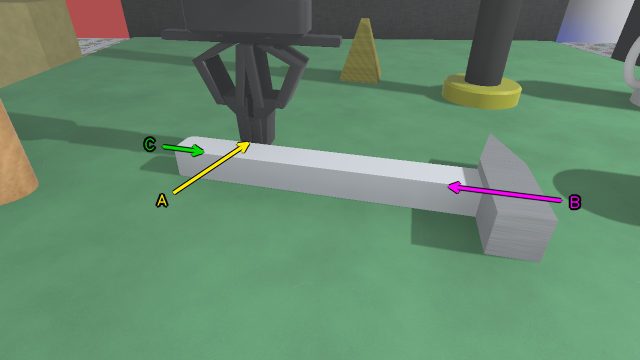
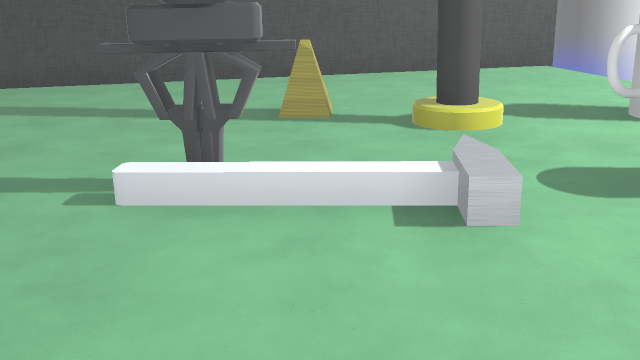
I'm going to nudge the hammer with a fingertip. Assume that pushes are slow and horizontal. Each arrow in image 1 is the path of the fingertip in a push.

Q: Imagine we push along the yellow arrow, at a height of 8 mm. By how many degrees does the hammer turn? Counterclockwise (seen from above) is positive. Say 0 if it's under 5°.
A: -19
